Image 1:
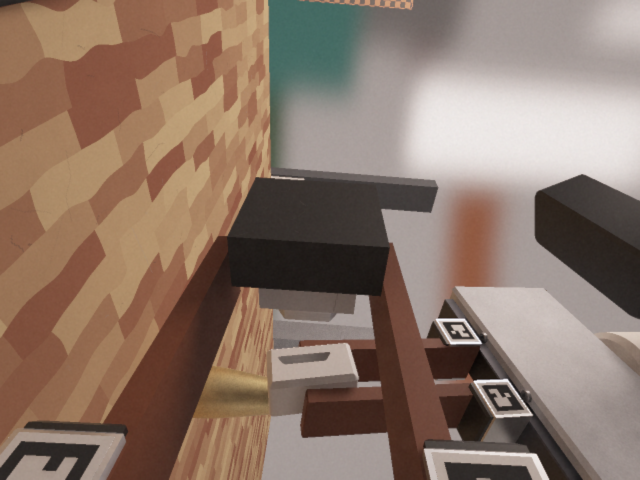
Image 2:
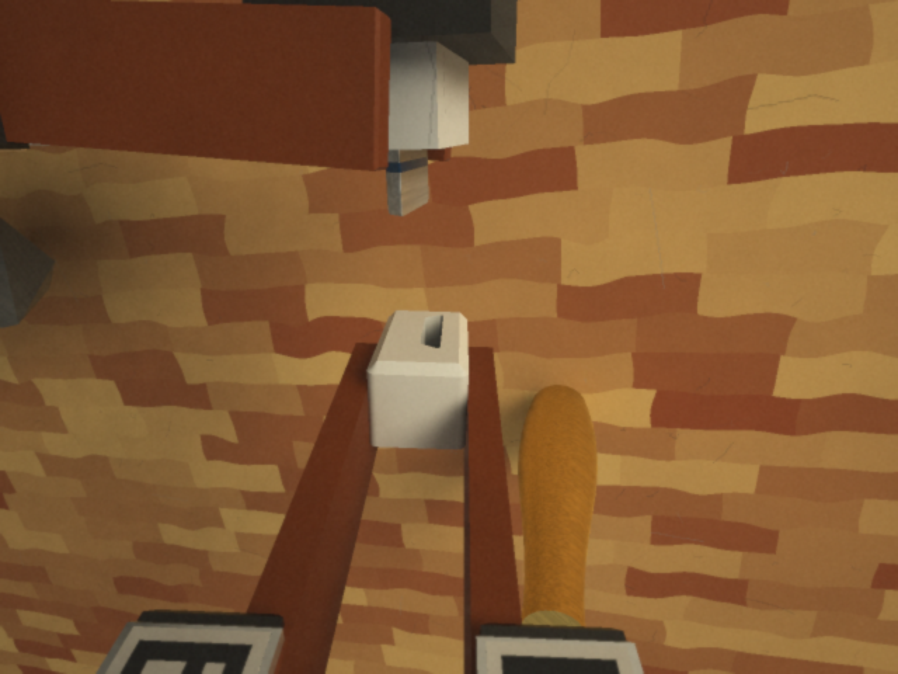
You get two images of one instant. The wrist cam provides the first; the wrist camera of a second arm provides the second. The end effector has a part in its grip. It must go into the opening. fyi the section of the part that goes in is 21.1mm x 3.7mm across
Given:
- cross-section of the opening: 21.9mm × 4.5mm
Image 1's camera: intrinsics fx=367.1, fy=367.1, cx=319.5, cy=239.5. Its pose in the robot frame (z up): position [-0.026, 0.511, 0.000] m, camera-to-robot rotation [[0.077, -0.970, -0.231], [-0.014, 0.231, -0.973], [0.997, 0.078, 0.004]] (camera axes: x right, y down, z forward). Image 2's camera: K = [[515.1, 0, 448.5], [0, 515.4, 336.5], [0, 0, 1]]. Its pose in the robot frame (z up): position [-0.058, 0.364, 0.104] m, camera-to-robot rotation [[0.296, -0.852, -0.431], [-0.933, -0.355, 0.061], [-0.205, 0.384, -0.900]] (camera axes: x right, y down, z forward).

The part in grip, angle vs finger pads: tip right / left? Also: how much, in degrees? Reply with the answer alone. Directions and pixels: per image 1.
left, 2°
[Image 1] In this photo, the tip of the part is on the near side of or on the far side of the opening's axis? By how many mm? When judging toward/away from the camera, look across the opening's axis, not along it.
near side, 5 mm
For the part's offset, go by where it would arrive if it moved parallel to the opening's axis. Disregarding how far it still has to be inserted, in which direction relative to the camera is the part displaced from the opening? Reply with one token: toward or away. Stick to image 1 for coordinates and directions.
toward
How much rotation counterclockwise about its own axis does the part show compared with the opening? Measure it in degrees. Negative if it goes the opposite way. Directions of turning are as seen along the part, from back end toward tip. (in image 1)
-10
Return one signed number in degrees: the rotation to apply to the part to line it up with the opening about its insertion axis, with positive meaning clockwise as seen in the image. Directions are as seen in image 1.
-10
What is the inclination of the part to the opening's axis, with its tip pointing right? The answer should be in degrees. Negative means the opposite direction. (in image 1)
-1
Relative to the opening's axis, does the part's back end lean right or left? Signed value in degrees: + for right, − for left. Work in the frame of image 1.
1
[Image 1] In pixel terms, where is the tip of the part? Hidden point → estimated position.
[307, 317]
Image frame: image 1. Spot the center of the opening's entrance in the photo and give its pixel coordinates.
[304, 358]
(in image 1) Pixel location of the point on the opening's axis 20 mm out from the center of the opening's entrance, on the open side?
[305, 321]
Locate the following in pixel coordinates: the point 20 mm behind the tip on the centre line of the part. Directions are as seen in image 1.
[309, 272]
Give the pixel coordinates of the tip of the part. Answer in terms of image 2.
[408, 208]
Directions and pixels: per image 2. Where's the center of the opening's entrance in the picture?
[432, 329]
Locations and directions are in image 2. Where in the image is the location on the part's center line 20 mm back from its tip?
[404, 104]
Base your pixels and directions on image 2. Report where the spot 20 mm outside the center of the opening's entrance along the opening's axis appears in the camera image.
[433, 242]
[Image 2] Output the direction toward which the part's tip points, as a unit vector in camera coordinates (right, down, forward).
[0.01, 0.93, 0.38]
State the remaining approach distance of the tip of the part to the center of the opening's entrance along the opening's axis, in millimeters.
27 mm
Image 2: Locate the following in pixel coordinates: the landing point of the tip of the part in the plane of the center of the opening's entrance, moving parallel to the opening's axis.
[408, 329]
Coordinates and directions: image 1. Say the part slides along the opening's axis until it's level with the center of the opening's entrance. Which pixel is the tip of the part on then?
[306, 368]
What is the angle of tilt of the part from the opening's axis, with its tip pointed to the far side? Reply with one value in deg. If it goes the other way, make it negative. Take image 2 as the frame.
1
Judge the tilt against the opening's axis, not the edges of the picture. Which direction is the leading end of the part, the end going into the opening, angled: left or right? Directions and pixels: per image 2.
right
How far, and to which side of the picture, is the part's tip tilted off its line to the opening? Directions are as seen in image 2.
2° to the right
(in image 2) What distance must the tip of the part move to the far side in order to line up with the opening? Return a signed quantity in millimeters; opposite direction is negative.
0
